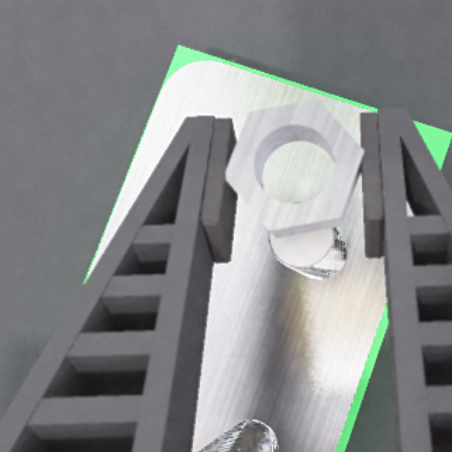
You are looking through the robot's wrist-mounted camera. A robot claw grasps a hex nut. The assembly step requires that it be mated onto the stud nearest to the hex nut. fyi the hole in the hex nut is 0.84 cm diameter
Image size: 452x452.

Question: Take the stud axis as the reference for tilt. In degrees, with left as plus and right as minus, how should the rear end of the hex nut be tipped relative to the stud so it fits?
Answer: +2°
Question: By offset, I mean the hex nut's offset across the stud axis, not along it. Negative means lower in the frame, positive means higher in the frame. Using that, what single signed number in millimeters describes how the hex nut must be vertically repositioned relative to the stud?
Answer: -6 mm
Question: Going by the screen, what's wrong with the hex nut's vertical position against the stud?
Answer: It's high
